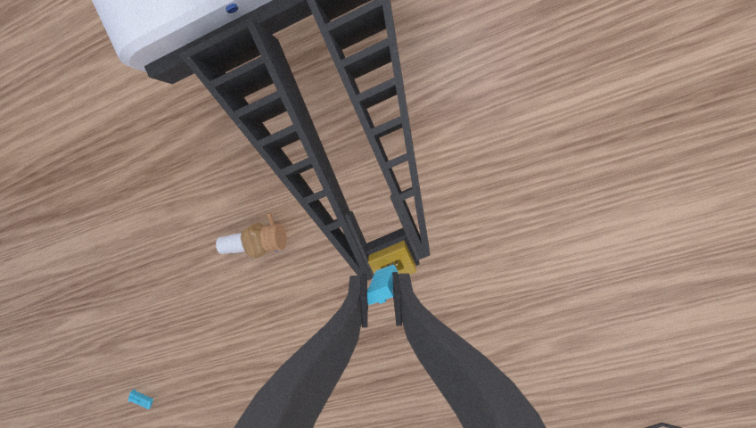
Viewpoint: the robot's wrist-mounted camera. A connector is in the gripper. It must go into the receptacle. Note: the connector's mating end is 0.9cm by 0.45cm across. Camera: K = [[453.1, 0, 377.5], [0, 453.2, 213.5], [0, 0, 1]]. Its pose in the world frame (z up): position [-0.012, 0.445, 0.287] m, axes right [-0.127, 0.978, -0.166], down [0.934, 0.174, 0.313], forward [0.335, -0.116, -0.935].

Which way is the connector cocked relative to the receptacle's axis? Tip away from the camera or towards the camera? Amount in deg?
Towards, 4 deg
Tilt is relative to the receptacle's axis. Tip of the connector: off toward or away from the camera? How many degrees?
Toward, 4°
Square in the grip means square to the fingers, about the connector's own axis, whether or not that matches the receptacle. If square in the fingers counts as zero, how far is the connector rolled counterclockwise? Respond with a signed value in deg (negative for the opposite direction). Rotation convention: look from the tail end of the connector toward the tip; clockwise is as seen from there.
+24
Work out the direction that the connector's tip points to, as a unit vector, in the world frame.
[-0.04, 0.02, -1.00]
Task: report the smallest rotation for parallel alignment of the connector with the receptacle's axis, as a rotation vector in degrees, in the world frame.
[-9, -5, 0]
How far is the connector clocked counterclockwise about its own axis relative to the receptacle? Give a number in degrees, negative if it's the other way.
+1
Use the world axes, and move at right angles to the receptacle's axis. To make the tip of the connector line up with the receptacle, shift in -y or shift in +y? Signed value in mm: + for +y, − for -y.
+2.3
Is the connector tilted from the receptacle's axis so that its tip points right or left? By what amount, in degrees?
Right, 10 deg
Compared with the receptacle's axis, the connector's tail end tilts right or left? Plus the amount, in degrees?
Left, 10 deg
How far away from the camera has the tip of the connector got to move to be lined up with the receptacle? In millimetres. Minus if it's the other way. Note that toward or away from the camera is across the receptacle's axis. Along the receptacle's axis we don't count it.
+0.1
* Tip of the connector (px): (387, 271)
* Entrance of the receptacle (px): (392, 267)
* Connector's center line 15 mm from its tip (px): (380, 289)
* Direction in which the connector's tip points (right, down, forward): [0.19, -0.34, 0.92]
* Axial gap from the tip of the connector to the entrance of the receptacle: 4.7 mm
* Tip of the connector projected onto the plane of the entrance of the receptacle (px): (387, 267)
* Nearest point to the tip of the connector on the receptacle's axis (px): (392, 272)
